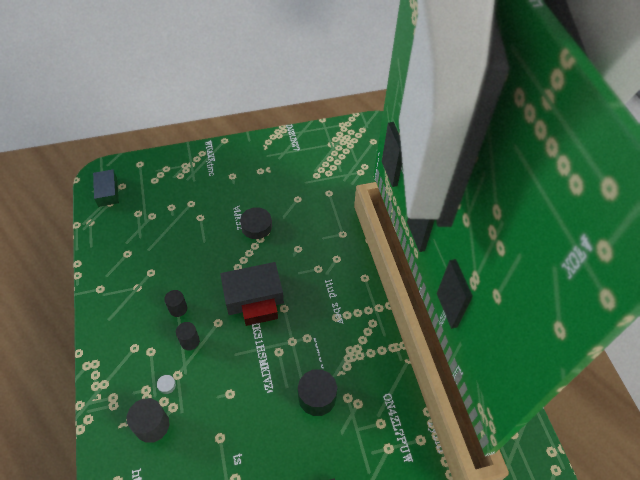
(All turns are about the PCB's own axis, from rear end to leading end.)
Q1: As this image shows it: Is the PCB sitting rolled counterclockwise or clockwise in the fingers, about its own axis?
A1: counterclockwise

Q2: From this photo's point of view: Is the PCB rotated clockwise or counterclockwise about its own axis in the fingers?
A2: counterclockwise

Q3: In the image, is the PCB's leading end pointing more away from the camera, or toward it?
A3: away
